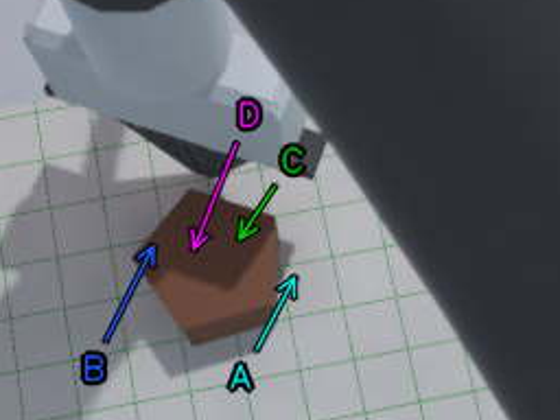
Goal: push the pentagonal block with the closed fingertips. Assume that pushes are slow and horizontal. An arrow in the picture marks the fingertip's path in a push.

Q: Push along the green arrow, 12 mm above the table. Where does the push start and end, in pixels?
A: From [274, 186] to [239, 238]

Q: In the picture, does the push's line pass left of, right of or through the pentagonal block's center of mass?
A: Through it

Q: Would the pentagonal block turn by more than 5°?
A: No
